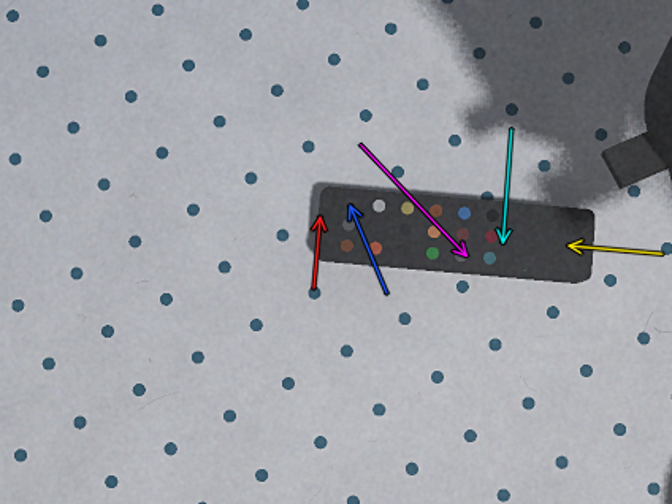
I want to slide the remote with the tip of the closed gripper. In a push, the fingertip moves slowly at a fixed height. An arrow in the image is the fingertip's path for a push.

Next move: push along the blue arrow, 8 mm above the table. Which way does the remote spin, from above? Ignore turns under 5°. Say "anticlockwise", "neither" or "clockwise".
clockwise
